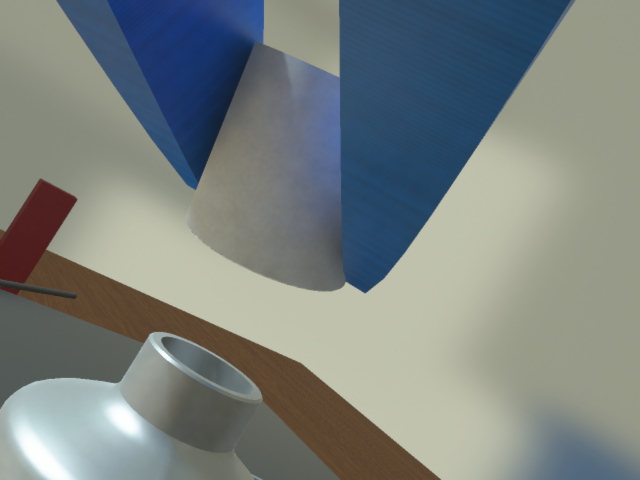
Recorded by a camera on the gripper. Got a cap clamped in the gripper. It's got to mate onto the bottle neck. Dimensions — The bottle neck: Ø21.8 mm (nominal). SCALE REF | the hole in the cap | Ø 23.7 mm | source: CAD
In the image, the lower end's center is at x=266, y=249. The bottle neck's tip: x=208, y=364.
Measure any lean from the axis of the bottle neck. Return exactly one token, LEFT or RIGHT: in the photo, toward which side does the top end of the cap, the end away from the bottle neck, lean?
LEFT

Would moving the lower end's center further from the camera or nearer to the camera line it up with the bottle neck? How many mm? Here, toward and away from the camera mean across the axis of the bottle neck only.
further, 1.8 mm

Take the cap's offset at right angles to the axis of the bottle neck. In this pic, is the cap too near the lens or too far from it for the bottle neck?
Too near

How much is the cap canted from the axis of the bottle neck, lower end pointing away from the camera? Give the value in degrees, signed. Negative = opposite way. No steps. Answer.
15.7

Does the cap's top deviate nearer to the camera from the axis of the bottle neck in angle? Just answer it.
yes
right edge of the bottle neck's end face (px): x=261, y=396
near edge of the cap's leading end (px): x=254, y=273
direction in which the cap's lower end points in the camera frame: [-0.41, 0.89, 0.22]
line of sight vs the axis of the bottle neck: 77.5 degrees
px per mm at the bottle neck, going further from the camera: 1.3
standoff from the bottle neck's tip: 21.6 mm
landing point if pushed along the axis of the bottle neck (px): x=198, y=361
